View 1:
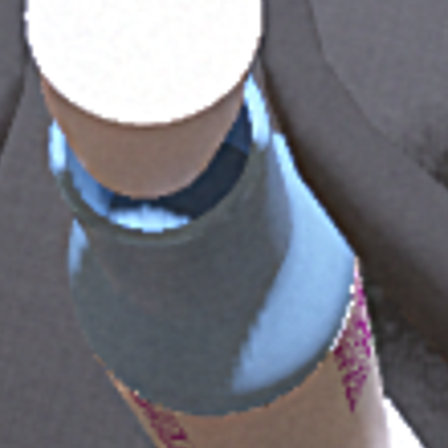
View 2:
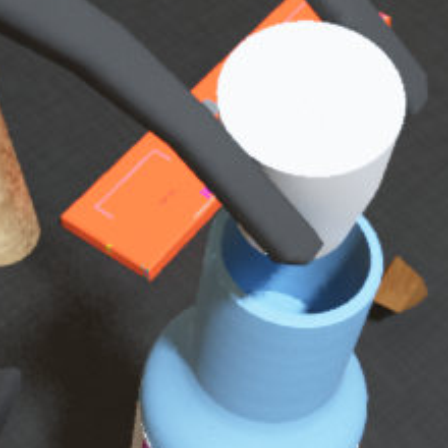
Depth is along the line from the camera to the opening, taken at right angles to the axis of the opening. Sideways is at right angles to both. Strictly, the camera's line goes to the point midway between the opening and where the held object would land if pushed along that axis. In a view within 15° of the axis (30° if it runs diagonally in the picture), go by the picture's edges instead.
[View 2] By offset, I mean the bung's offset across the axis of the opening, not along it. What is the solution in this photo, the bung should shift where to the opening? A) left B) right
B
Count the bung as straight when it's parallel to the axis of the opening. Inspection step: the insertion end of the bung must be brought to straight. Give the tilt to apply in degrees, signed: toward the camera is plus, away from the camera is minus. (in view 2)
9°
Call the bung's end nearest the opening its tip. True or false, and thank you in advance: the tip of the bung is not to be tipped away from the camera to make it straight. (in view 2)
True
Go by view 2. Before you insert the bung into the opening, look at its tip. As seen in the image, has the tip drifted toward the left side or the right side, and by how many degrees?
The right side, 3 degrees
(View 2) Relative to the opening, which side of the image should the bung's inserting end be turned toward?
Left
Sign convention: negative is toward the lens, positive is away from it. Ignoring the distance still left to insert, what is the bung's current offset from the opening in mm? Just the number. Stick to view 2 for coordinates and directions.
0.6
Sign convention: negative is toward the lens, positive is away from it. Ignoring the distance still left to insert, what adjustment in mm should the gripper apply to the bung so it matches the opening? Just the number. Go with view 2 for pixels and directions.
-0.6
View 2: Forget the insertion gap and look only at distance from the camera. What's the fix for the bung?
Move it toward the camera.
